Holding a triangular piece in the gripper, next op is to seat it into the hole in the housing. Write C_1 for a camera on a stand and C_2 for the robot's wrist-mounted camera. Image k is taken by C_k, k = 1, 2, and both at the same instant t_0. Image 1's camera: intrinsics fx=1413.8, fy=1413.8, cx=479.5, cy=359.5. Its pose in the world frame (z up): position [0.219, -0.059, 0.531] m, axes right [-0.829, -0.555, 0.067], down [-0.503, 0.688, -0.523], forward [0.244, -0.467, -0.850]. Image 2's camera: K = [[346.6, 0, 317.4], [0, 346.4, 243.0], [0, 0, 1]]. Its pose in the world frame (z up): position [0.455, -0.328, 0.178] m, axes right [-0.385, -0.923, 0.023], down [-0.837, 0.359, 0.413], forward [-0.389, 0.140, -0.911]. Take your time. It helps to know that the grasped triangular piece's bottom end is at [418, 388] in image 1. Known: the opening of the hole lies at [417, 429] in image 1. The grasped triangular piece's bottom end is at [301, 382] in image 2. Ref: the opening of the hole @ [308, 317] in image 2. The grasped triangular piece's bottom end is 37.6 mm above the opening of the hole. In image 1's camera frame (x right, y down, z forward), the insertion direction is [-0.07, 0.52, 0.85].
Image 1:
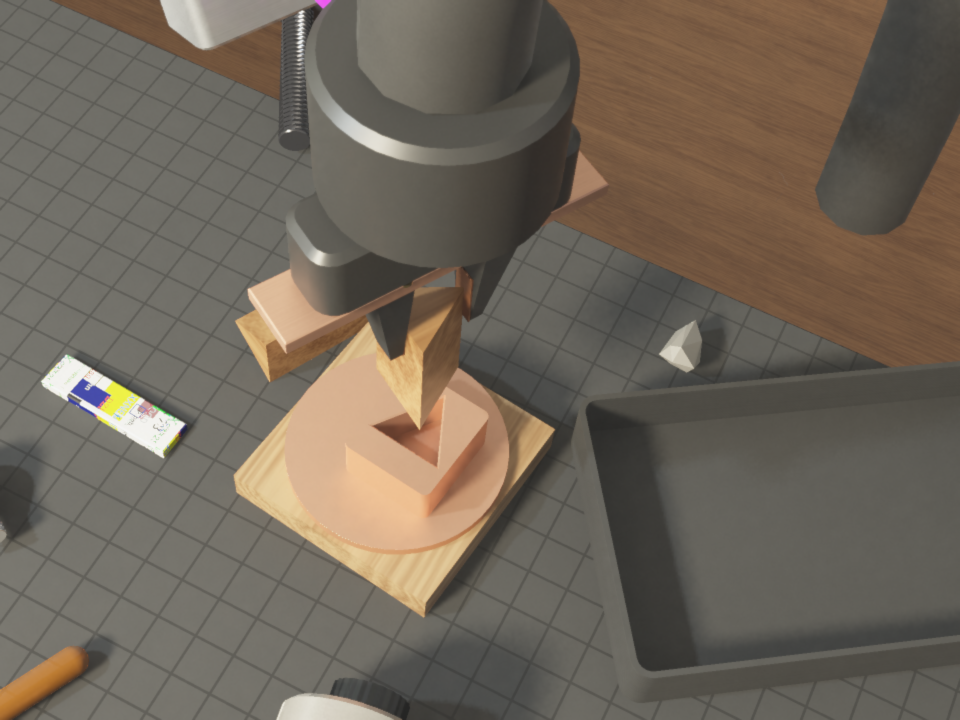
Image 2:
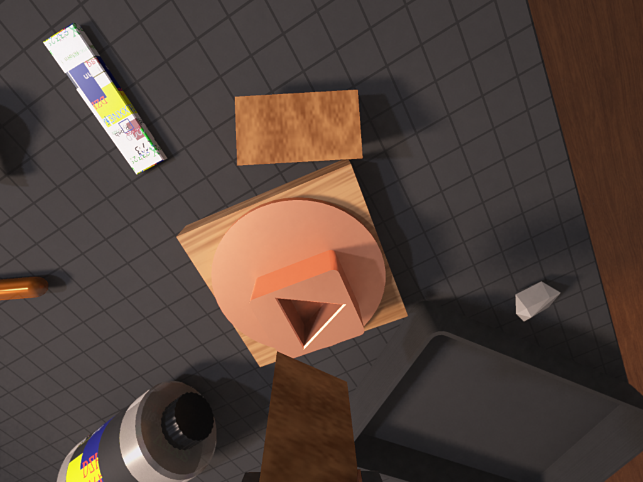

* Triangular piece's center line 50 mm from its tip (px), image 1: [421, 313]
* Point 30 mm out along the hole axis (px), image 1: [420, 390]
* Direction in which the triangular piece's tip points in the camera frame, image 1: [-0.06, 0.52, 0.85]
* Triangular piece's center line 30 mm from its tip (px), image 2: [298, 457]
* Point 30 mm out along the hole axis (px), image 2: [308, 363]
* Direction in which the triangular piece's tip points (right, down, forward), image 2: [-0.01, -0.41, 0.91]
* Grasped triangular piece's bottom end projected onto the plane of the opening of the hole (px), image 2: [303, 321]
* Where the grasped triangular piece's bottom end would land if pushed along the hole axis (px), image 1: [415, 436]

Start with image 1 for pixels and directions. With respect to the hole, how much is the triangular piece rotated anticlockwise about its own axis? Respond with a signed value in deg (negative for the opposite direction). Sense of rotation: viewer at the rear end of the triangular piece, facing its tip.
-23

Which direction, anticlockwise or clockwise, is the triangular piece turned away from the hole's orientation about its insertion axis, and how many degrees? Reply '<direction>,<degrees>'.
clockwise,23

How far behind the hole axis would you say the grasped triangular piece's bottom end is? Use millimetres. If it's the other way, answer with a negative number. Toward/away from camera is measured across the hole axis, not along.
-3

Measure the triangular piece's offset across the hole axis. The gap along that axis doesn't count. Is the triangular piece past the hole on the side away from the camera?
No
